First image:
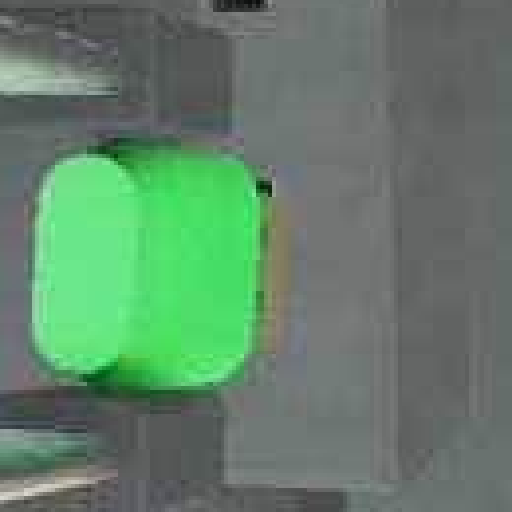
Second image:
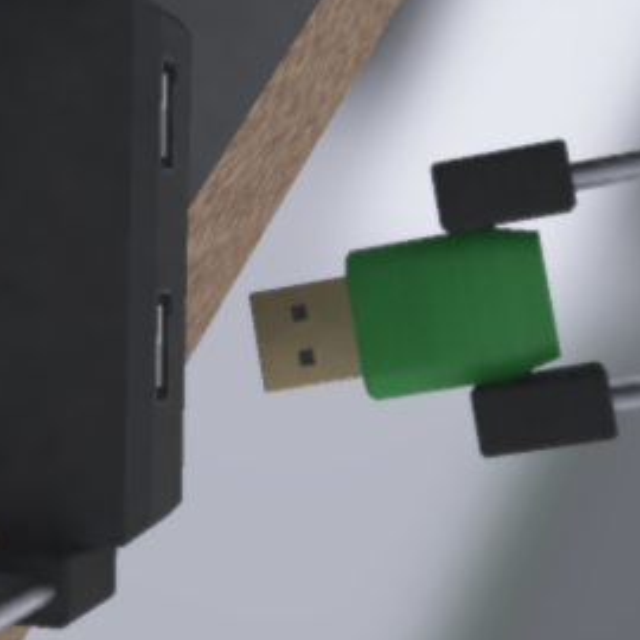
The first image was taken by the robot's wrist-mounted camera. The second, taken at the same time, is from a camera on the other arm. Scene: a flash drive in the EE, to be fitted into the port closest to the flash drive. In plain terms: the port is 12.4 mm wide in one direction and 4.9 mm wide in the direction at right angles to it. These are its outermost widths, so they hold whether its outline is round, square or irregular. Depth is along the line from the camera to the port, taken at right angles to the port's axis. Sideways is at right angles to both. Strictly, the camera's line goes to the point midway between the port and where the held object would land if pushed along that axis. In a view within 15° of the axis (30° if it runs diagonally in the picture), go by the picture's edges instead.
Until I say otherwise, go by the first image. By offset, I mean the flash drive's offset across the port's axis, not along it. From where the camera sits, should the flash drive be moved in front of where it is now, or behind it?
behind
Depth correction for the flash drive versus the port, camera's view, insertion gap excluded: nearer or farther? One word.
farther
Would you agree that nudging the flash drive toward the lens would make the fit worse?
Yes
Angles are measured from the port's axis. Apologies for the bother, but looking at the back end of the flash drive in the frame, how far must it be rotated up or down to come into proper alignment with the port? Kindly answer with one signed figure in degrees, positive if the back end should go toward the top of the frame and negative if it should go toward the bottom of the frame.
-10.2°
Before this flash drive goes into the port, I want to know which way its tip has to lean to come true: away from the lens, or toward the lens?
Toward the lens
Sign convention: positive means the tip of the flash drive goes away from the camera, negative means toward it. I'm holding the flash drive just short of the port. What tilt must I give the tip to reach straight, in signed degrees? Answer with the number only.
-5.2
